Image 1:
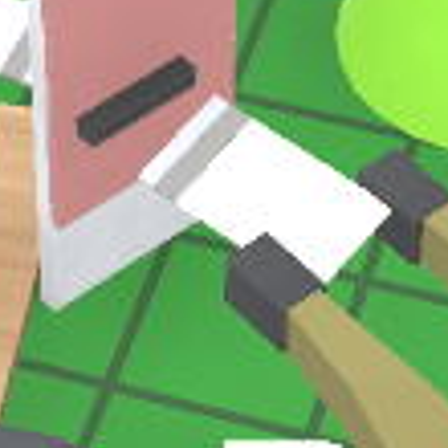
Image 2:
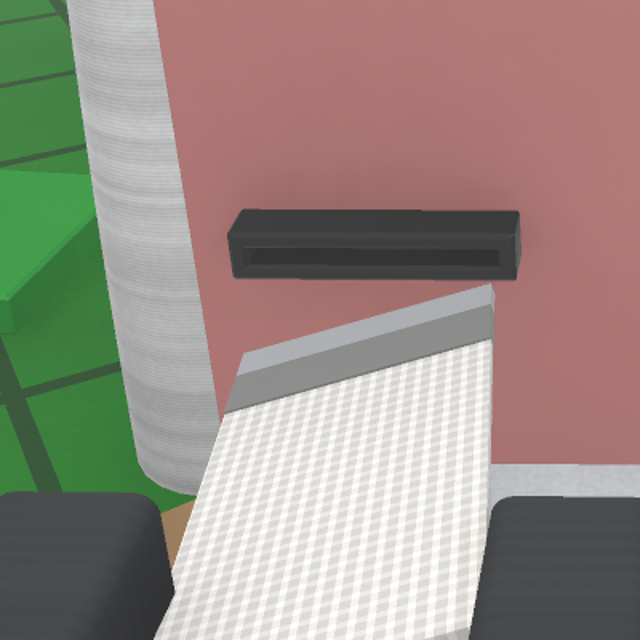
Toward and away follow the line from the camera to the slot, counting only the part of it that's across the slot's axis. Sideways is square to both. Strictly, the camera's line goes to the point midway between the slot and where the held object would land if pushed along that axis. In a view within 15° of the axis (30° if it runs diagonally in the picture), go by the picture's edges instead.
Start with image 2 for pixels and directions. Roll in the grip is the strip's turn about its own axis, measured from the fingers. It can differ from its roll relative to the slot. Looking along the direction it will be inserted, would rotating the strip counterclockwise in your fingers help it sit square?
No
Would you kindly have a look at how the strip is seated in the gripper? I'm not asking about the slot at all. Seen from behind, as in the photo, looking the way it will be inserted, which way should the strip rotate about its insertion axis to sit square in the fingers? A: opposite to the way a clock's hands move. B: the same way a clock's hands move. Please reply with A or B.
B
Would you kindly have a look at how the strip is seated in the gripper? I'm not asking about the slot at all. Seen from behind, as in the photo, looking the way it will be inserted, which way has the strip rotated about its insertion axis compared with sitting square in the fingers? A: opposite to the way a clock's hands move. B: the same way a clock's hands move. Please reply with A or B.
A
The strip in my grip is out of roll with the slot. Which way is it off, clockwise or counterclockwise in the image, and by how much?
Counterclockwise, by 15°.
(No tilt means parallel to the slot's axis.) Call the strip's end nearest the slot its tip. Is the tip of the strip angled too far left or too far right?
Too far left
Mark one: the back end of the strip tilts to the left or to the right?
right
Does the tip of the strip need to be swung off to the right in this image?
Yes.
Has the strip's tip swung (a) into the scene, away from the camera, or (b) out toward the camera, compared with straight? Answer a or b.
a
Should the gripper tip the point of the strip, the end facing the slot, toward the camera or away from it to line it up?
Toward the camera
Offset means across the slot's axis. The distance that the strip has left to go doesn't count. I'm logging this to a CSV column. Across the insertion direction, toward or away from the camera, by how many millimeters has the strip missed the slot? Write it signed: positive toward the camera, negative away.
-1.5
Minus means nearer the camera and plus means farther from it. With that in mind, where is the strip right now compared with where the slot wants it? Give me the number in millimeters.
+1.5 mm
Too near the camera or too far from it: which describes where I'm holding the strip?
Too far from it.
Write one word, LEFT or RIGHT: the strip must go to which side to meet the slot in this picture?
LEFT
